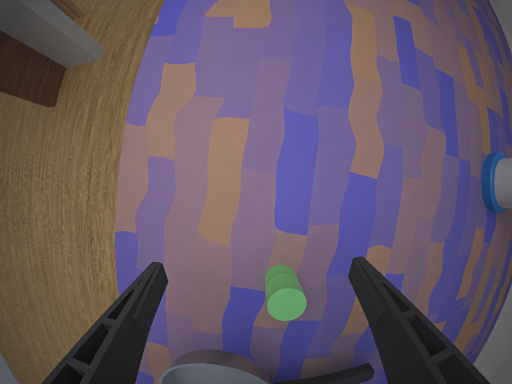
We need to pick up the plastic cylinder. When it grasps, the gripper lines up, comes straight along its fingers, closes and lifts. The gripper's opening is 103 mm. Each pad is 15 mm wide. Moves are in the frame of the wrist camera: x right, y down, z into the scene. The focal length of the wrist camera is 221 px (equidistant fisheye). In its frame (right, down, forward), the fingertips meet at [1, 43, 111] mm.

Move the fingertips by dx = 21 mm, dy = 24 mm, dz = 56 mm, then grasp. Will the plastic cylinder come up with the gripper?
Yes

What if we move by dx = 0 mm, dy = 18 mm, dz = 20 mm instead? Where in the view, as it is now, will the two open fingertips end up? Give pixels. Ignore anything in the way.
[179, 287] and [335, 283]

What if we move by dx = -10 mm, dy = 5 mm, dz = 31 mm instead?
[169, 262] and [317, 260]

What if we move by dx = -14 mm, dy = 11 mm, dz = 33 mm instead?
[166, 269] and [311, 268]

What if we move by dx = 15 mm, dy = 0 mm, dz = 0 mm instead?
[191, 274] and [373, 264]
